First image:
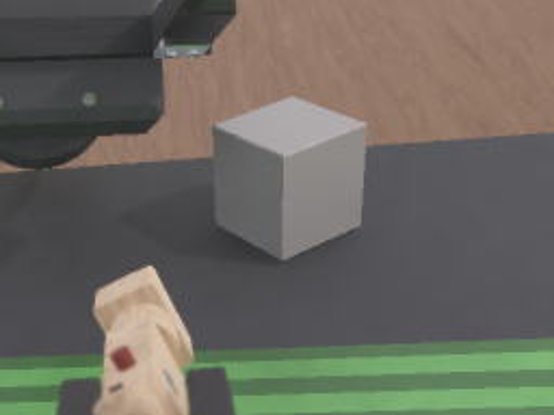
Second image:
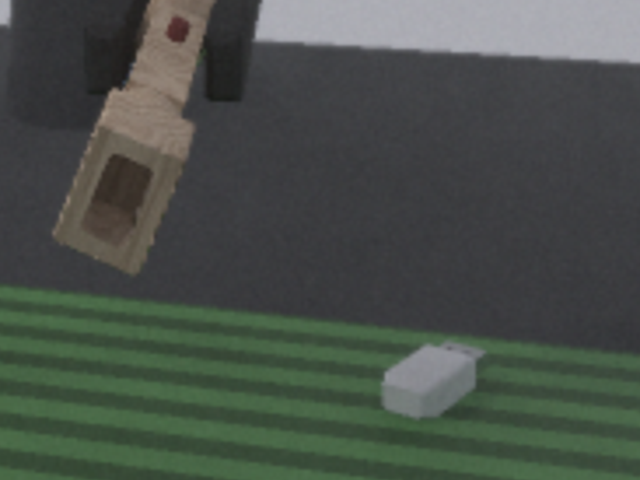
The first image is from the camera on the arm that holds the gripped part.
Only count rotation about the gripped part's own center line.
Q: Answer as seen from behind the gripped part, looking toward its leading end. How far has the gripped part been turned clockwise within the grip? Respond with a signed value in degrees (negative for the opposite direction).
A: -22

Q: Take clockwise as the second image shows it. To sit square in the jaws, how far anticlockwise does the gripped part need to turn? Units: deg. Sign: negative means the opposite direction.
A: +22

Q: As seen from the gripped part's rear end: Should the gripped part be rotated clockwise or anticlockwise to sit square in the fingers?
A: Clockwise
